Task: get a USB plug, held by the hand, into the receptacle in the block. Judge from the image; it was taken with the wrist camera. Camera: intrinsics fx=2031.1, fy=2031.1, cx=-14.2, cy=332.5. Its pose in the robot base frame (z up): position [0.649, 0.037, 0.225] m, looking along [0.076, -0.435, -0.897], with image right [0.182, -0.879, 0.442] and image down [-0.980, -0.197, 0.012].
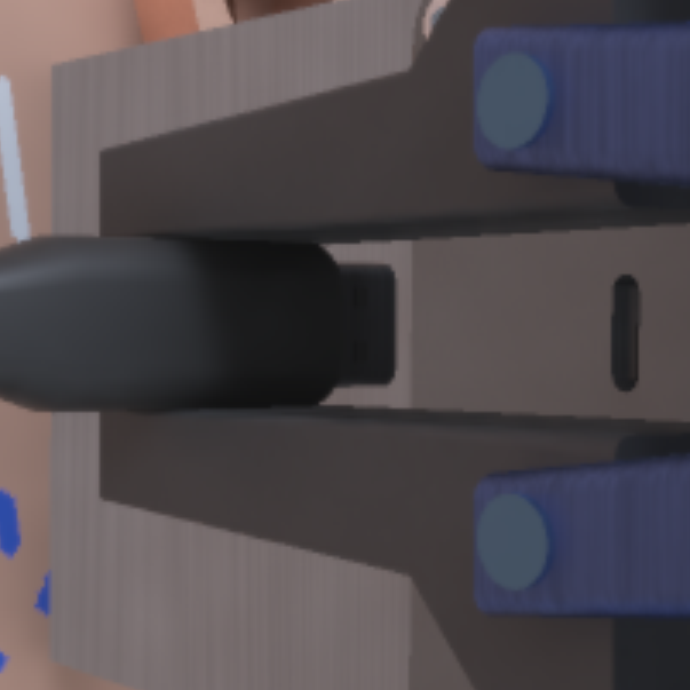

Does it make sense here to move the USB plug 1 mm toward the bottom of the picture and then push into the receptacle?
No. Swing the USB plug's rear end 4.6° away from the viewer, pivoting on its tip. Then make that move, and push it straight in.
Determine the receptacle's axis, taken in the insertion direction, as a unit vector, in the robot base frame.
[0.20, -0.98, 0.00]
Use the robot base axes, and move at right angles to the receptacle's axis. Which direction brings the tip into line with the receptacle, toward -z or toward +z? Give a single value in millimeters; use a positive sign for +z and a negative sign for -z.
0
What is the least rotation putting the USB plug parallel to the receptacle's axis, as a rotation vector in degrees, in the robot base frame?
[-5, -1, 0]
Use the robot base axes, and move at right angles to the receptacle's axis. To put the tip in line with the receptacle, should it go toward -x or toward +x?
-x
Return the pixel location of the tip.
(385, 324)
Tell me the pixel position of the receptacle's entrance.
(625, 333)
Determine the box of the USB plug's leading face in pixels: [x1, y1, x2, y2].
[373, 263, 398, 385]
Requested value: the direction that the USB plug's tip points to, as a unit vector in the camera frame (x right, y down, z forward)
[0.86, 0.00, 0.51]
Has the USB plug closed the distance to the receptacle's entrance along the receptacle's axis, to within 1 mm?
no
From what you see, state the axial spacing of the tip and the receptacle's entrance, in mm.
22
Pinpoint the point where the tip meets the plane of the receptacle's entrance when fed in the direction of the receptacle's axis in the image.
(629, 324)
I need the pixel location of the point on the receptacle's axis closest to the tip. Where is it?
(382, 334)
